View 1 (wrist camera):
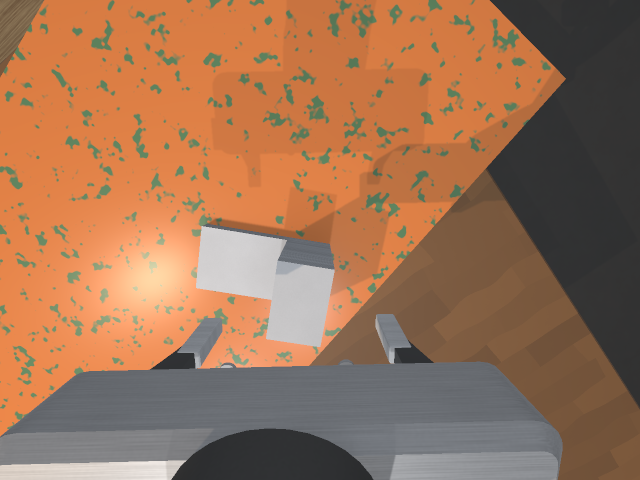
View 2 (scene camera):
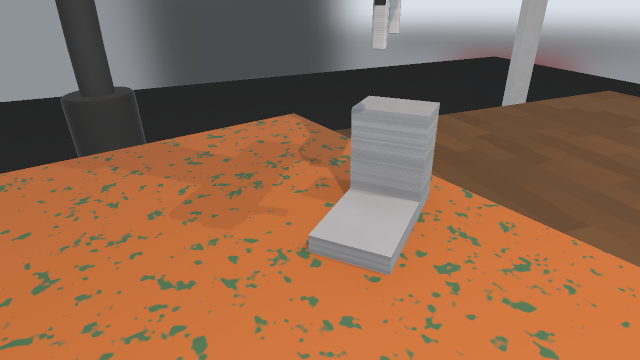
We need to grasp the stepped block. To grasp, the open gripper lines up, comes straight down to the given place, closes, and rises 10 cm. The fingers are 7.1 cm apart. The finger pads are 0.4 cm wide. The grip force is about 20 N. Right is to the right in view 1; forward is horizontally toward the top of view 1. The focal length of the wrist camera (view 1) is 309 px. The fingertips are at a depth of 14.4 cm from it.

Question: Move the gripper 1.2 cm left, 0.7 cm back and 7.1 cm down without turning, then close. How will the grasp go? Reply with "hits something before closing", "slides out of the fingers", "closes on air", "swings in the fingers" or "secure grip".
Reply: secure grip

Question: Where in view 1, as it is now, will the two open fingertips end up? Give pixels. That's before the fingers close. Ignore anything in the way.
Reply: (236, 287) and (339, 284)

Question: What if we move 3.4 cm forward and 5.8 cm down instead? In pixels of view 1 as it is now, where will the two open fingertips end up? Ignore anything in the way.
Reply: (246, 230) and (360, 228)

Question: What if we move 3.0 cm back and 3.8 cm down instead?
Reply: (244, 341) and (362, 338)

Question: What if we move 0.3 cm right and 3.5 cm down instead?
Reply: (246, 296) and (369, 293)

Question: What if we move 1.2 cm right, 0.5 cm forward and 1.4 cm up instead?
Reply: (240, 329) and (410, 325)
